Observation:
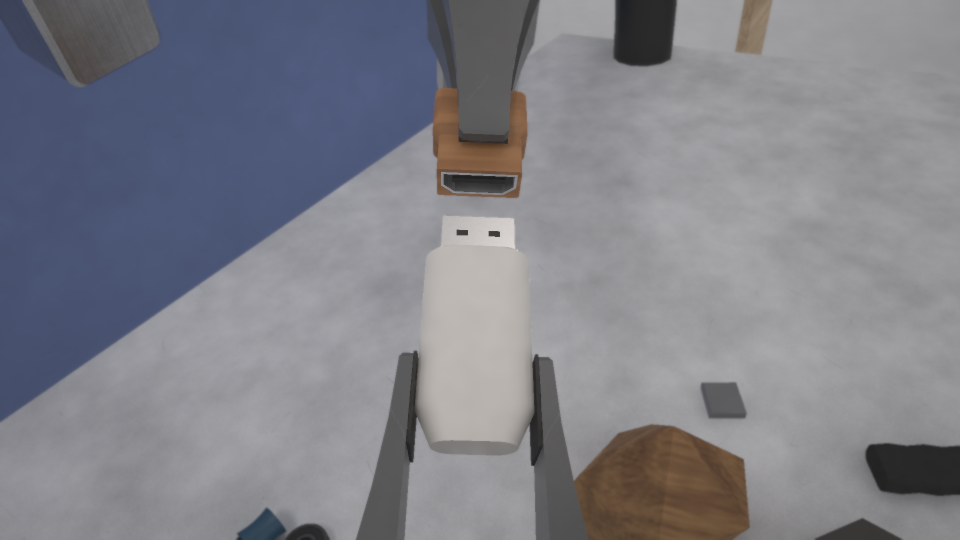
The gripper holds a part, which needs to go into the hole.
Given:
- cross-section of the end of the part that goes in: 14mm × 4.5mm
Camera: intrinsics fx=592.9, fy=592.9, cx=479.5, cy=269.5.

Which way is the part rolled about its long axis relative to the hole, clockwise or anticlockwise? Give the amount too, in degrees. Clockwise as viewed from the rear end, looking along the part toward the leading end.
0°
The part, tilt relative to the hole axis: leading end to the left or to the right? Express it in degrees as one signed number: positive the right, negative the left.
0
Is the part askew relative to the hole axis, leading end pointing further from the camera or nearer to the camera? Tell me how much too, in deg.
0°
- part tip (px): (478, 223)
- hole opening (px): (478, 183)
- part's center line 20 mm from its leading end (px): (476, 310)
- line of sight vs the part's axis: 52°
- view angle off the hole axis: 48°
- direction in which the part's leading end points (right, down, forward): [0.01, -0.83, 0.56]
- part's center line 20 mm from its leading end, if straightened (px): (476, 310)
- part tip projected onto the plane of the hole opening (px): (478, 183)
